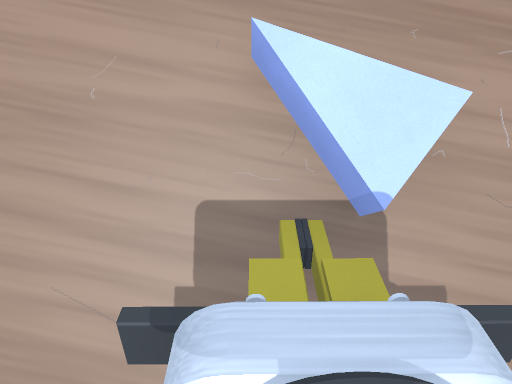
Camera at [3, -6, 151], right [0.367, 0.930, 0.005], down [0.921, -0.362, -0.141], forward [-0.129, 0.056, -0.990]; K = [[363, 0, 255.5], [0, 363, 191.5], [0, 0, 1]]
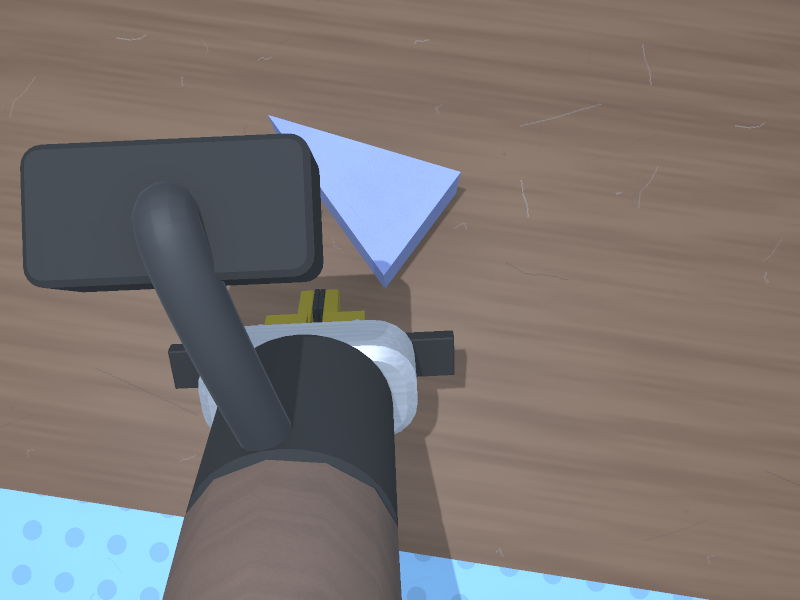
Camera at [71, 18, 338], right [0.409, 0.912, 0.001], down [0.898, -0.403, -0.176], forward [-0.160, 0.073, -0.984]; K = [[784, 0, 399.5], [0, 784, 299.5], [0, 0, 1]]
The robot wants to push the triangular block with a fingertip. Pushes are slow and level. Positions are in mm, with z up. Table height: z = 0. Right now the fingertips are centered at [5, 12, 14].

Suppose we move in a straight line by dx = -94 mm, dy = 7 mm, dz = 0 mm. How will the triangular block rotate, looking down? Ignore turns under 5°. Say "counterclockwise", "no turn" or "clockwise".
no turn

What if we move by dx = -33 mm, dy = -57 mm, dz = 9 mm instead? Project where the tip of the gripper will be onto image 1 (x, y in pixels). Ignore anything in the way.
[120, 201]

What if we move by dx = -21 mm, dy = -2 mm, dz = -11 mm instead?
[273, 183]
